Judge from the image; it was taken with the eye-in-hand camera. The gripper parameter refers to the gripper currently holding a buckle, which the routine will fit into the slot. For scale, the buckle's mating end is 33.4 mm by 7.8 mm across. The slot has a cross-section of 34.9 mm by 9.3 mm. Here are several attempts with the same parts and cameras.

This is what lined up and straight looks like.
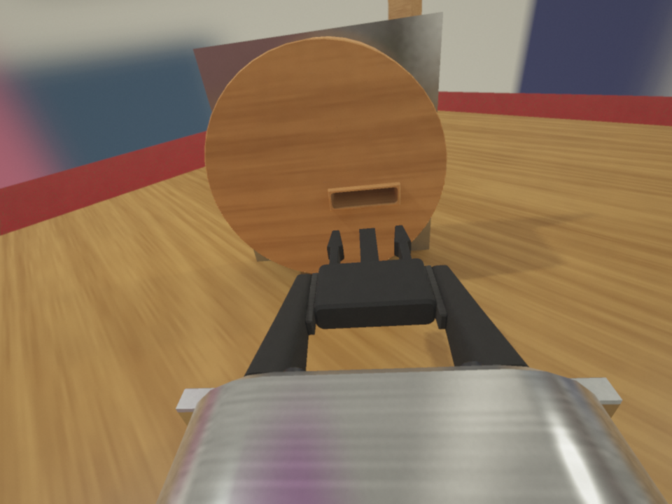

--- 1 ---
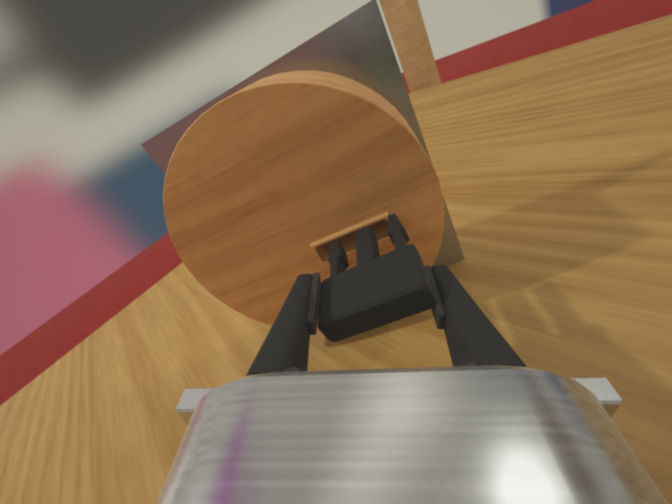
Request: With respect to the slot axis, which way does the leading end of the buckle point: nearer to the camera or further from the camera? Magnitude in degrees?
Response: 1 degree nearer
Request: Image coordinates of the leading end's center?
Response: [366, 235]
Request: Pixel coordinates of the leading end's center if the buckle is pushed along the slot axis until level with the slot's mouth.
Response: [365, 233]

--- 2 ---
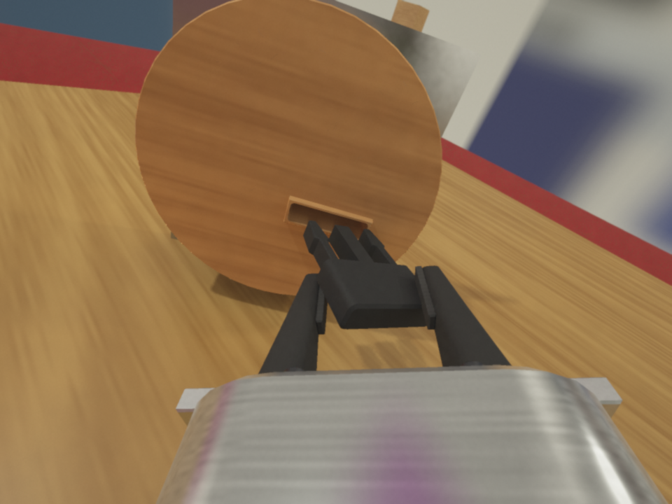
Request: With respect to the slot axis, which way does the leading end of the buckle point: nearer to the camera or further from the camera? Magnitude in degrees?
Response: 4 degrees nearer
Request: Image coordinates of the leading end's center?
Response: [337, 232]
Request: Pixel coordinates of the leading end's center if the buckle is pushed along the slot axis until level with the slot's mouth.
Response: [338, 225]

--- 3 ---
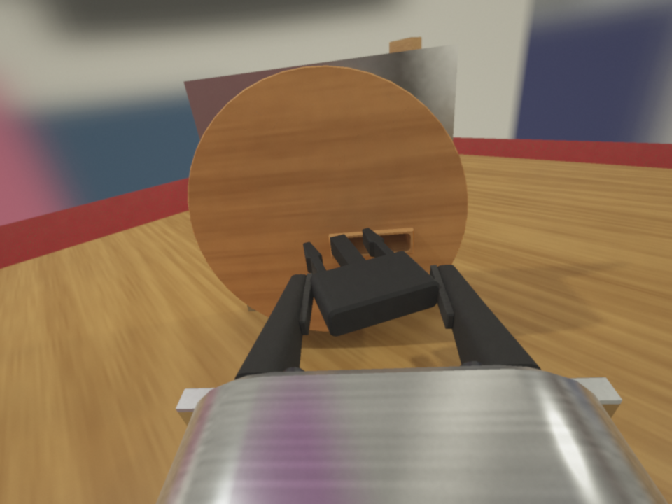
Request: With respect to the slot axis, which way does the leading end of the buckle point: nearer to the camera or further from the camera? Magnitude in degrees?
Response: 2 degrees nearer
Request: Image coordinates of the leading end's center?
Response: [337, 243]
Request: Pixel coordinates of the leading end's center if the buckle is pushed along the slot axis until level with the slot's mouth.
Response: [338, 237]

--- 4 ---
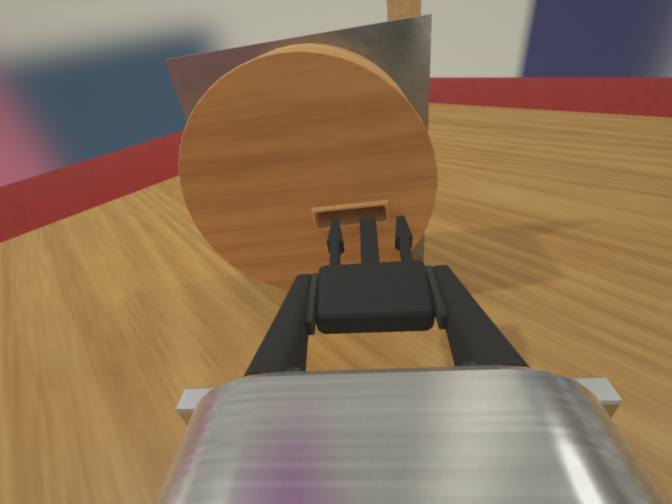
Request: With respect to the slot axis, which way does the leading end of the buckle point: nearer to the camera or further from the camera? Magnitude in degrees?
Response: 9 degrees nearer
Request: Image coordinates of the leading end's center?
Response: [368, 225]
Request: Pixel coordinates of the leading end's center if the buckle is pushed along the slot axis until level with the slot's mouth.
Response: [365, 200]

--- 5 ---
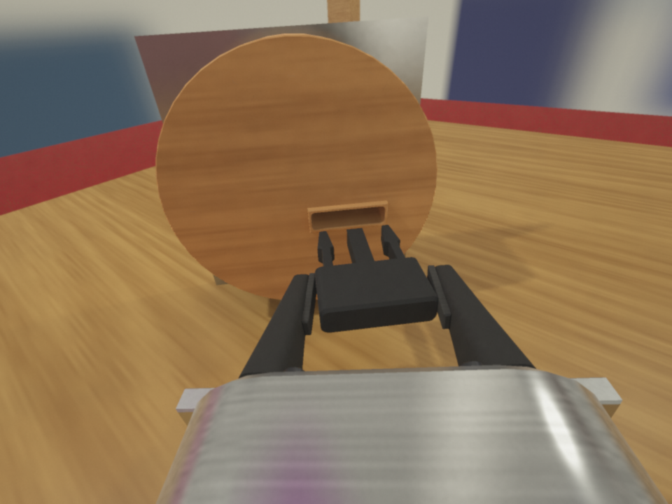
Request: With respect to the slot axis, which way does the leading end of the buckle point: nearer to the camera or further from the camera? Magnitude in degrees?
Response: 0 degrees
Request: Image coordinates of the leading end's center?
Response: [354, 235]
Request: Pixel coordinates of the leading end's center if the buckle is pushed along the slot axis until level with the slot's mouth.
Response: [348, 218]

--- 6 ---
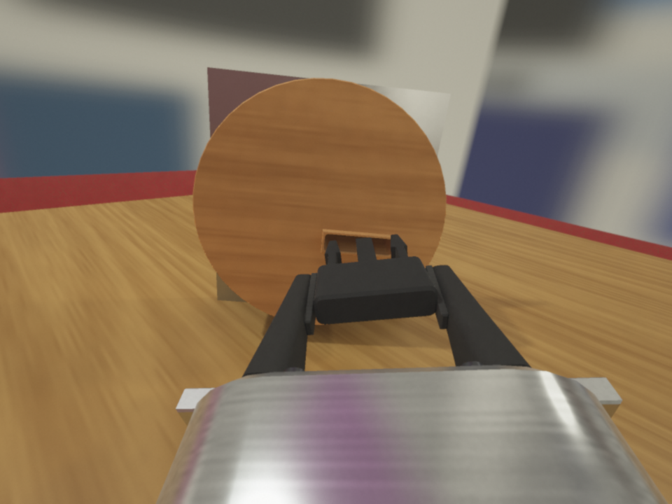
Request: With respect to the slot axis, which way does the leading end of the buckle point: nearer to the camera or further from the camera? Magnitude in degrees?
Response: 1 degree nearer
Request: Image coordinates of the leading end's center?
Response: [363, 245]
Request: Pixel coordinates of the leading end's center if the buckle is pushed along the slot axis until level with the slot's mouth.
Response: [359, 231]

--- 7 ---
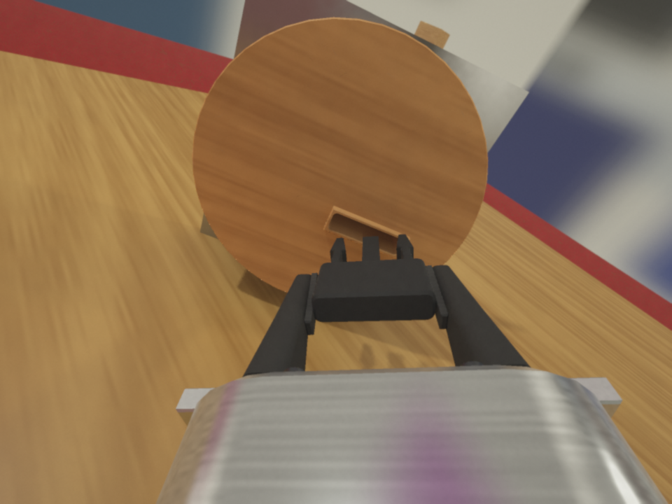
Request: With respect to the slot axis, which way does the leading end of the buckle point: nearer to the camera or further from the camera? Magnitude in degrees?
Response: 8 degrees further
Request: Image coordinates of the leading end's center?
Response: [371, 244]
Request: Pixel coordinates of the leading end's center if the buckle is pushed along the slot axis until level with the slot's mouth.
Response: [370, 237]
